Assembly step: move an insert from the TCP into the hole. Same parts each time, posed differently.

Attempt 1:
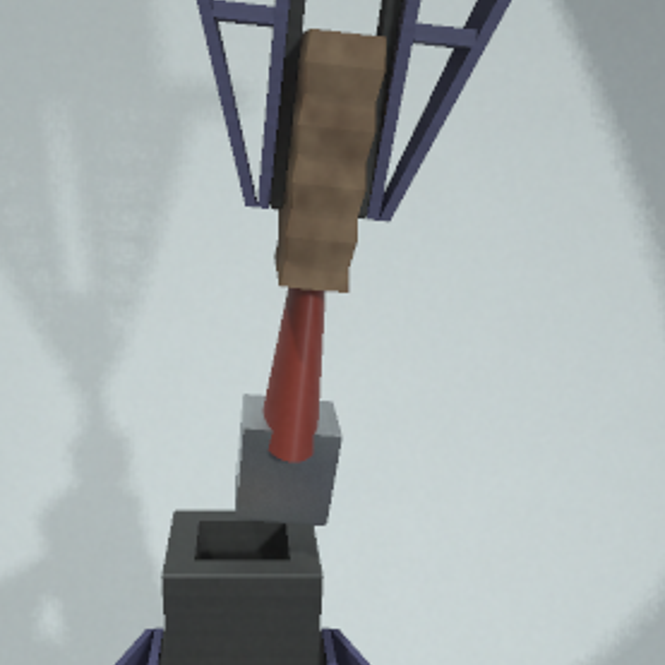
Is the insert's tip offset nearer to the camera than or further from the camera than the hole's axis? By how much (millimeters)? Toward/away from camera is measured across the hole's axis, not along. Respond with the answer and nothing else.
further, 1.1 mm
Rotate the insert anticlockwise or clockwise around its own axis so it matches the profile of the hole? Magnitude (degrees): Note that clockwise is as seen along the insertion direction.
0 degrees
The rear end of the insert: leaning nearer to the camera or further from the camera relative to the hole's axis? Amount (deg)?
nearer, 4 degrees
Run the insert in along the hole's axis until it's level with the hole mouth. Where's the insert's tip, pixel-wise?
(278, 537)

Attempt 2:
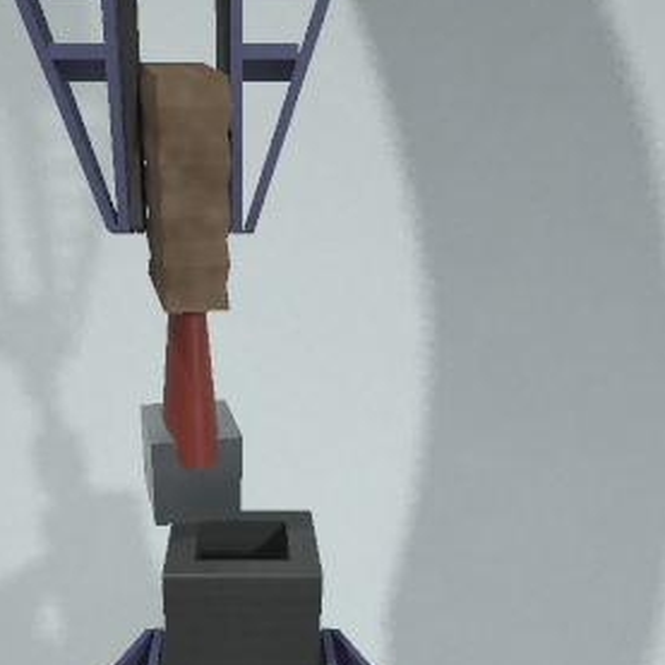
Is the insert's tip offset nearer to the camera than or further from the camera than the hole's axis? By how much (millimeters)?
further, 8.6 mm
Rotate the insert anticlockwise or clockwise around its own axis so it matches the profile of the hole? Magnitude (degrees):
clockwise, 12 degrees
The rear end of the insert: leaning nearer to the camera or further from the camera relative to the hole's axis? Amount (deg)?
nearer, 8 degrees
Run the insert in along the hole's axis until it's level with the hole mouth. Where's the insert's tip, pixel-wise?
(192, 520)

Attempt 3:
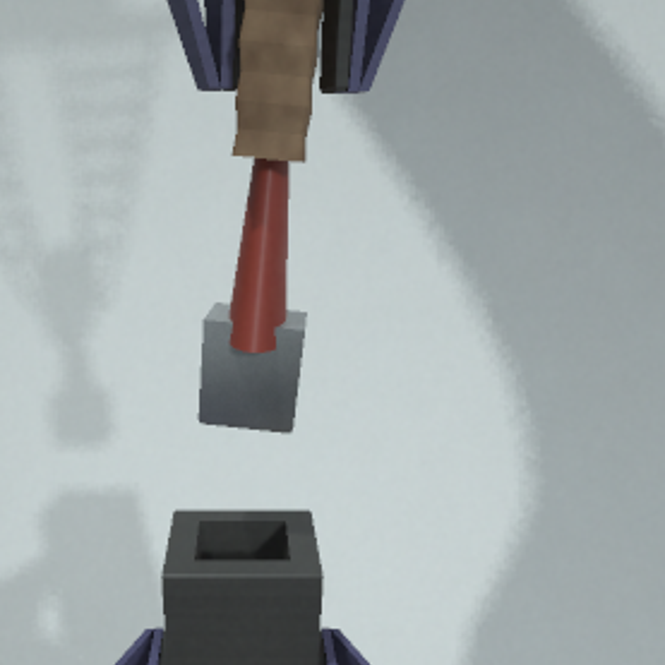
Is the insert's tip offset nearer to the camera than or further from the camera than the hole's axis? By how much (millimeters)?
further, 5.2 mm
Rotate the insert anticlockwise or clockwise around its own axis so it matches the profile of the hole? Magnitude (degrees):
anticlockwise, 5 degrees
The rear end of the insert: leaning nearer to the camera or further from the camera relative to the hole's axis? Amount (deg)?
0 degrees
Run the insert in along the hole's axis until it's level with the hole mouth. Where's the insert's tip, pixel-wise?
(248, 527)

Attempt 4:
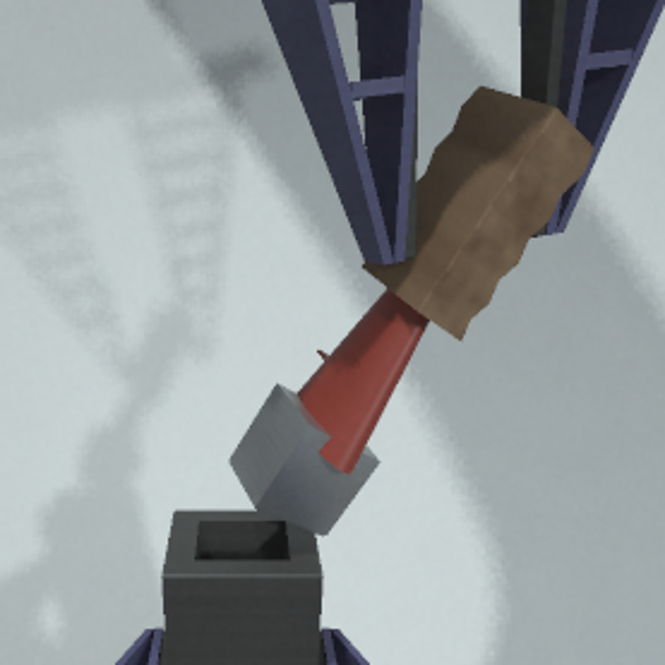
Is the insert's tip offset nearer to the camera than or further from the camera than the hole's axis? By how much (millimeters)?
further, 0.2 mm
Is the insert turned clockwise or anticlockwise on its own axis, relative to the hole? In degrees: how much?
anticlockwise, 20 degrees
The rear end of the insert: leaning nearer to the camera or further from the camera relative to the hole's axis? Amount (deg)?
further, 1 degree
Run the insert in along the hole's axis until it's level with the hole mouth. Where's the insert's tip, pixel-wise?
(274, 539)
